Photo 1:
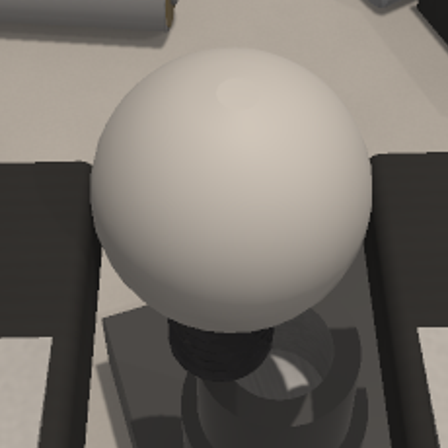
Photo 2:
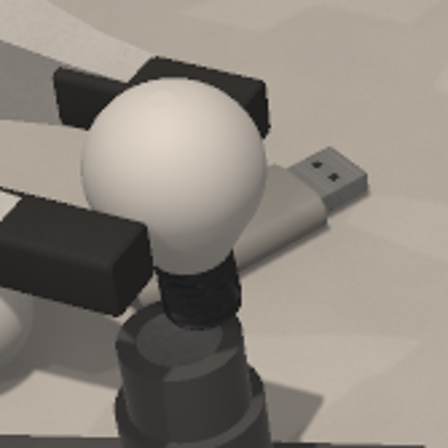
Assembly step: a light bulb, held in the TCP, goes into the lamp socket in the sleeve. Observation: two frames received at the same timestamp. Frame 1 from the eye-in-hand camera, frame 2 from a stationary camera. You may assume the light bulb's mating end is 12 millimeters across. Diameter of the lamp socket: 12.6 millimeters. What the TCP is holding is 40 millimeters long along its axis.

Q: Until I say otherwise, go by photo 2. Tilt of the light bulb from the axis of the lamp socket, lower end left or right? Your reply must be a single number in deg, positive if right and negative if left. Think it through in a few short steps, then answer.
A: Lower end at (203, 304)
30 mm back along its center line: (171, 153)
If it were straight, that would be at (179, 148)
The difference has a component of 8.7 px left
At about 7.22 px/mm, that's 8.7 / 7.22 = 1.2 mm
Its upper end leans asin(1.2 / 30) = 2° that way, so its lower end points right
Final answer: +2
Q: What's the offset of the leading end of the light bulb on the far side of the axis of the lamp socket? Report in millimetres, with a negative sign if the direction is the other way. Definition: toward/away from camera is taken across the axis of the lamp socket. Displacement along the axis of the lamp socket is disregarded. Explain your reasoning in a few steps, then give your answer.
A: Photo 2: lower end at (203, 304), lamp socket at (179, 337)
Photo 1: lower end at (220, 334), lamp socket at (277, 346)
Let g be the gap along the axis, d the offset away from photo 2's camera, and s the offset to the right in photo 2
s ≈ 4.3 mm
In photo 2 it looks 4.3 mm out along the axis: 0.74 g + 0.67 d - 0.01 s = 4.3
In photo 1 it looks 0.8 mm out along the axis: 0.49 g - 0.56 d + 0.67 s = 0.8
Solving: g = 1.4 mm, d = 4.9 mm
Final answer: +4.9
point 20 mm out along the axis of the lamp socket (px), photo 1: (284, 242)
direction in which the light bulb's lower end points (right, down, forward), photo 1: [-0.05, 0.71, 0.70]
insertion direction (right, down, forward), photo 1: [0.00, 0.72, 0.69]
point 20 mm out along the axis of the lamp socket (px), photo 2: (162, 235)
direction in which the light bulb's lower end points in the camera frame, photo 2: [0.01, 0.74, 0.68]
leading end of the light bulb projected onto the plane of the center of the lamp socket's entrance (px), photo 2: (204, 311)
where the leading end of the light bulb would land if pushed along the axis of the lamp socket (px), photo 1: (220, 341)
